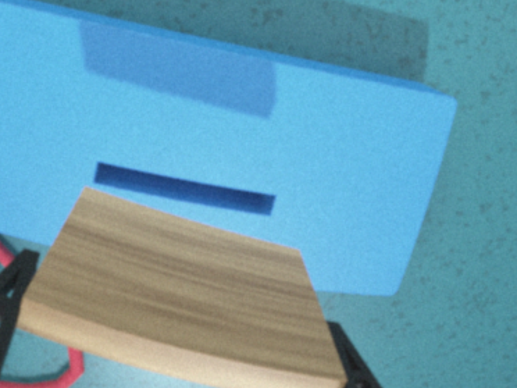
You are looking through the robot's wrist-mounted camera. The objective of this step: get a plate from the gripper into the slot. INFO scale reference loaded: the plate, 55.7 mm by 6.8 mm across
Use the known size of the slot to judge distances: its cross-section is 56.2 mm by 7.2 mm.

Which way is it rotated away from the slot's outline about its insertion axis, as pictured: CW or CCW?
CW

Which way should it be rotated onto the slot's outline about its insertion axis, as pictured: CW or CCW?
CCW

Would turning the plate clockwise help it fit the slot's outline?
No.

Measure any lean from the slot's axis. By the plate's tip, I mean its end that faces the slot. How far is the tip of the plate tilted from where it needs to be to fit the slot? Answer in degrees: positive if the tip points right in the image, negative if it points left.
+3°

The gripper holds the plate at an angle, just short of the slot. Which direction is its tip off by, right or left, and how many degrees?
Right, 3 degrees

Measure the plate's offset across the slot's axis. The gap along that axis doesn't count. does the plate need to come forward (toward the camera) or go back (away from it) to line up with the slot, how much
back, 2.8 mm
